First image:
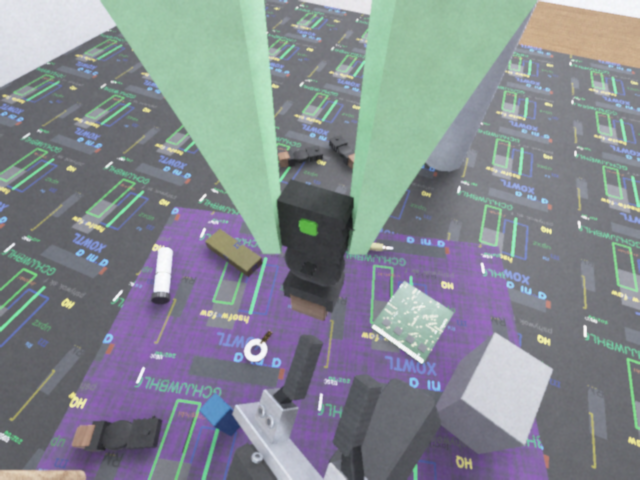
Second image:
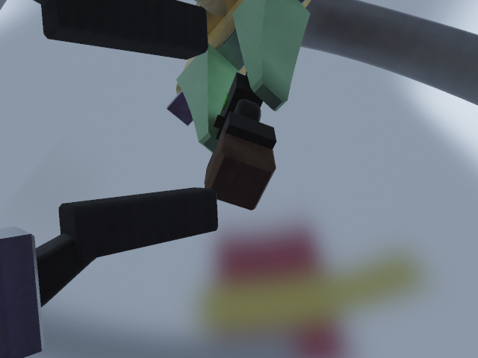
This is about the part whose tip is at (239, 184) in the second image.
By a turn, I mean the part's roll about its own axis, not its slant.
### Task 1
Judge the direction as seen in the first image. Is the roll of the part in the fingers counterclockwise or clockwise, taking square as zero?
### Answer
clockwise
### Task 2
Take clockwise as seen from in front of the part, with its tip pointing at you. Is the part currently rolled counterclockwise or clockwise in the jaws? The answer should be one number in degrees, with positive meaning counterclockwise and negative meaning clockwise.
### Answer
21
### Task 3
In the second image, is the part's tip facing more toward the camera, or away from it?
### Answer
toward
